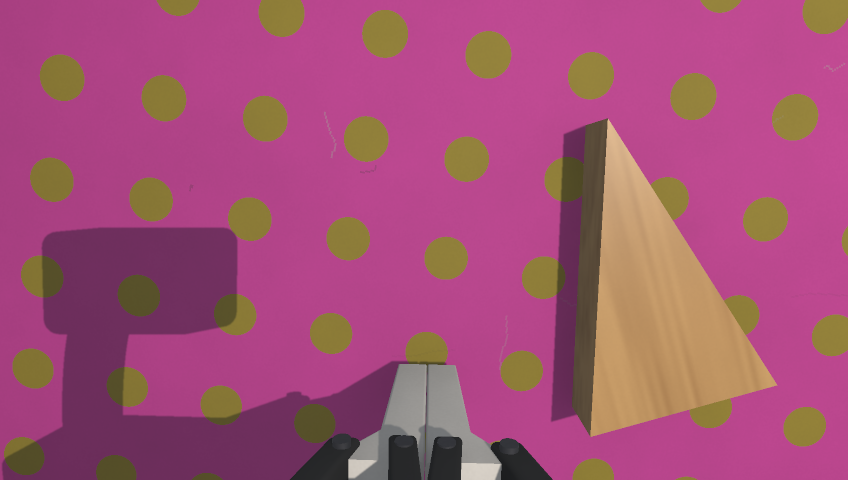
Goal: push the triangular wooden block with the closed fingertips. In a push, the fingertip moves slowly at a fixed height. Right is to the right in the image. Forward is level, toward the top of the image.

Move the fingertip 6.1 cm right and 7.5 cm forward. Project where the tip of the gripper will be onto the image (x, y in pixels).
(613, 175)

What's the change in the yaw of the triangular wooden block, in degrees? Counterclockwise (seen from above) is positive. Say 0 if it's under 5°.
-20

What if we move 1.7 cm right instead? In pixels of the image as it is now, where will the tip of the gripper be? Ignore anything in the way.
(476, 391)

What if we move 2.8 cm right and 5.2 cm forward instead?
(510, 243)
